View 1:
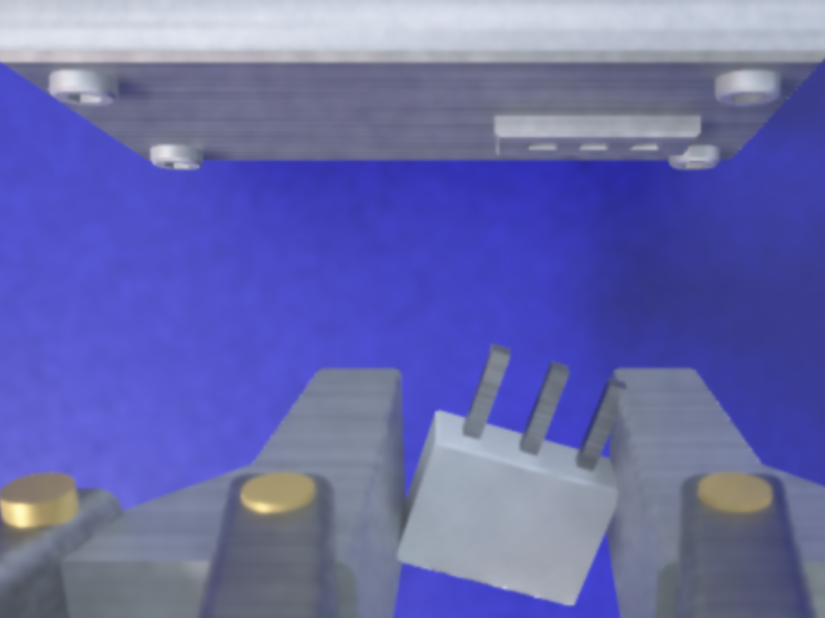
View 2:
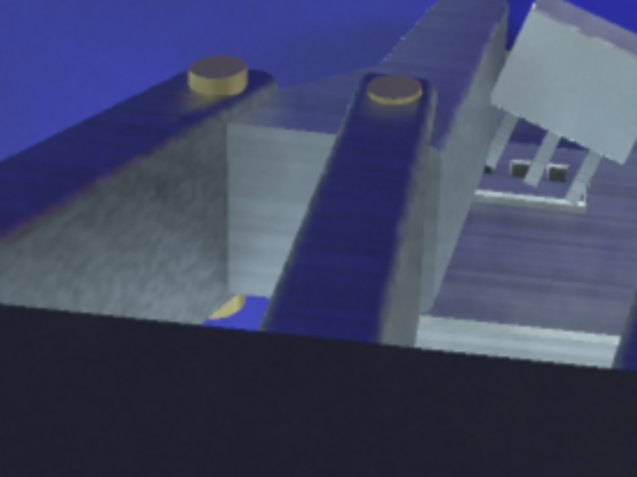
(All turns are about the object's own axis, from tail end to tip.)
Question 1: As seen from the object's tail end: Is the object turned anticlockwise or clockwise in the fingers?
Clockwise
